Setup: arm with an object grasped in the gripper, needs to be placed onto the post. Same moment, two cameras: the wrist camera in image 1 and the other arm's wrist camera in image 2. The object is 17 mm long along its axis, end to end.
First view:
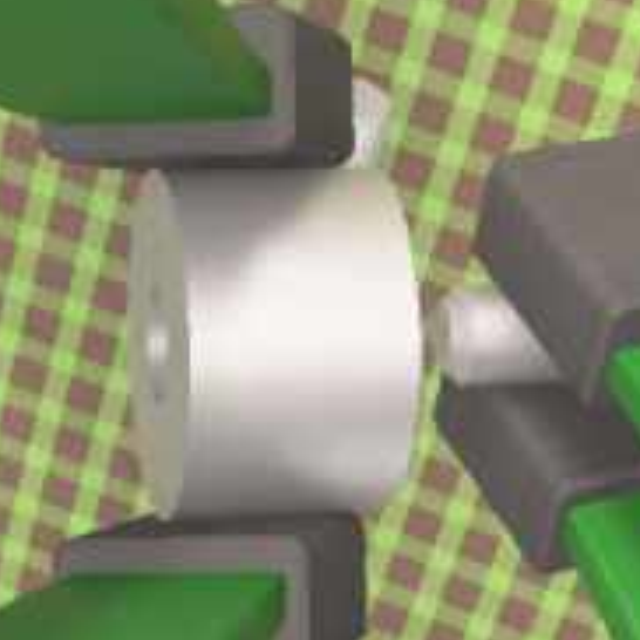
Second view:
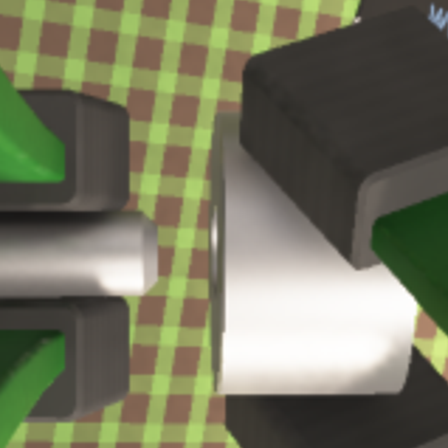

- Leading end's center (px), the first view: (375, 337)
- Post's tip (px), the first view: (441, 335)
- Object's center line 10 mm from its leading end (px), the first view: (248, 341)
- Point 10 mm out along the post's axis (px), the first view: (316, 339)
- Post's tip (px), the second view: (157, 253)
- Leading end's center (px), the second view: (214, 253)
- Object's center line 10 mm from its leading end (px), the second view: (321, 253)
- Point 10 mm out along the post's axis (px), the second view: (265, 253)
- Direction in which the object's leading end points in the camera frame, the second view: [-1.00, 0.00, -0.10]
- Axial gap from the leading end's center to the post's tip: 5.3 mm
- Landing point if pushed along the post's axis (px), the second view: (157, 253)
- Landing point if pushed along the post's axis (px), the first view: (441, 335)
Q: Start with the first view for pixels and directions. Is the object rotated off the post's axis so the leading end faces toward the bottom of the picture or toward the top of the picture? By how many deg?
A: 0 degrees
